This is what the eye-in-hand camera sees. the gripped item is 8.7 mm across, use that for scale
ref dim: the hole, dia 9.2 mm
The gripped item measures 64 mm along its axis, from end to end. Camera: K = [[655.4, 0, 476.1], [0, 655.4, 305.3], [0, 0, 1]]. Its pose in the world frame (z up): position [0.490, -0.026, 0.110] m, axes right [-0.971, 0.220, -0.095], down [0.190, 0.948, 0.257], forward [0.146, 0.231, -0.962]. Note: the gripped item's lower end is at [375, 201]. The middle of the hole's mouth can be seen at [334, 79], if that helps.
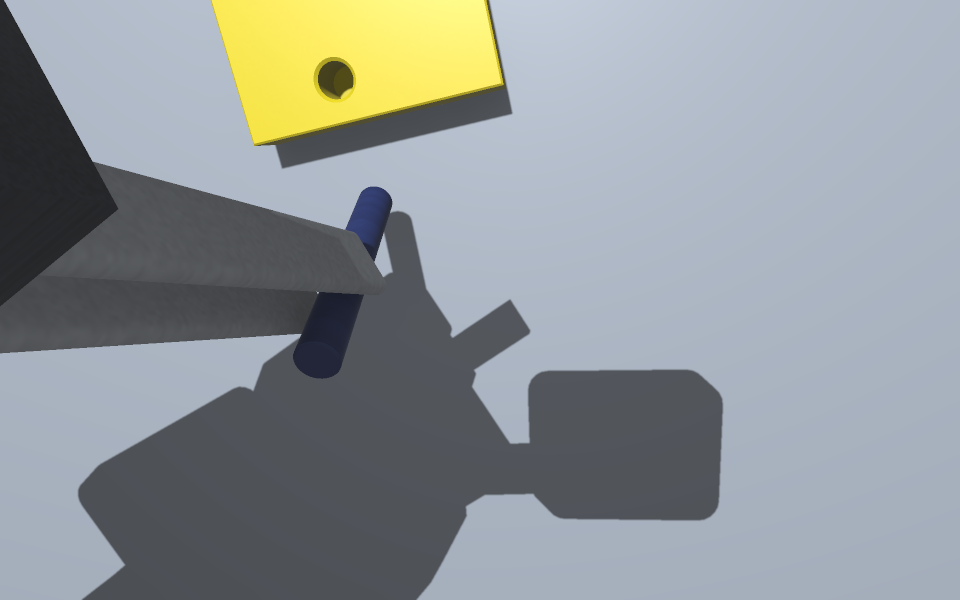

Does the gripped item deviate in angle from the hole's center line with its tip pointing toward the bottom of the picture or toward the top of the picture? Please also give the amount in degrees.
Up, 20 deg

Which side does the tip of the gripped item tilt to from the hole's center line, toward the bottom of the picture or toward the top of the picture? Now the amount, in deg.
Up, 20 deg

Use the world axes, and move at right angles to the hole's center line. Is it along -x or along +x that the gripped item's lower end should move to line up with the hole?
+x

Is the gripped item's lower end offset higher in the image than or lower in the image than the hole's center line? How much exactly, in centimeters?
Lower, 3.03 cm

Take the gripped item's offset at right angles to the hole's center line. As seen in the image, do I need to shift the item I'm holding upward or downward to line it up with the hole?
upward

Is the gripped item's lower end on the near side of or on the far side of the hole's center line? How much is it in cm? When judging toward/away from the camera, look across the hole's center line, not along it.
Near side, 0.80 cm

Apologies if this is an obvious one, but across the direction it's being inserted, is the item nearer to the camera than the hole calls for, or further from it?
nearer

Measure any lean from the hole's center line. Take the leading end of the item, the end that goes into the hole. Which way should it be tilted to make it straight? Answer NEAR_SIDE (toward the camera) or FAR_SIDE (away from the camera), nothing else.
NEAR_SIDE

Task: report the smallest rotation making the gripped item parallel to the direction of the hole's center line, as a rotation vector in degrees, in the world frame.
[20, -2, 0]

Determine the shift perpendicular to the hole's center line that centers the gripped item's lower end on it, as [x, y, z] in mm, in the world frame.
[2.8, -31.2, 0.0]

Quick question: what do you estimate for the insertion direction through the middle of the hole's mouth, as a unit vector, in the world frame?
[0.00, 0.00, -1.00]

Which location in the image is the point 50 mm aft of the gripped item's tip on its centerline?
[334, 314]

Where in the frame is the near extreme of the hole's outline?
[352, 78]

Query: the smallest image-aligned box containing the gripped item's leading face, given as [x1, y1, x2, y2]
[360, 187, 390, 214]

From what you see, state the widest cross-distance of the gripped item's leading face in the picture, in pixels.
31 px

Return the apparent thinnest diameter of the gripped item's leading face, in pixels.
27 px

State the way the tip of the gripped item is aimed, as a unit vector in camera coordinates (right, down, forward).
[0.04, -0.58, 0.82]

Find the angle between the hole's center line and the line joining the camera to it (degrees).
17 deg

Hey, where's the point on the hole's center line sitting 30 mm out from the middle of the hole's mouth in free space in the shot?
[290, 69]

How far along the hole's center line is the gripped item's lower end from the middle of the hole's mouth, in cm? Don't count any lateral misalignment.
0.15 cm

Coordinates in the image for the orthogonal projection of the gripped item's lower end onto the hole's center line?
[332, 79]

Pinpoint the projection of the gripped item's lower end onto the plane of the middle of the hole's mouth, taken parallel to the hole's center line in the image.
[377, 200]
